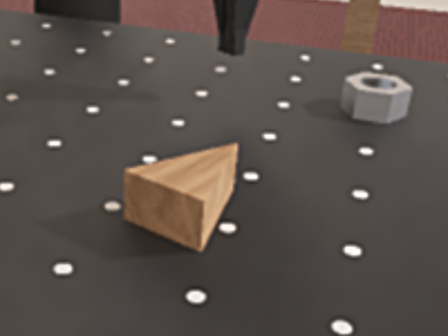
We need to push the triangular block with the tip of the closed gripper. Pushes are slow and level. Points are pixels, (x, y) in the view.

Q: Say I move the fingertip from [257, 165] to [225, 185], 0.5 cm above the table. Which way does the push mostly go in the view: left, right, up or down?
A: left

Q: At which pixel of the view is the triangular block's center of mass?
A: [188, 194]

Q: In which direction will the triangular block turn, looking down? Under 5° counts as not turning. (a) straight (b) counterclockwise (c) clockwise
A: a
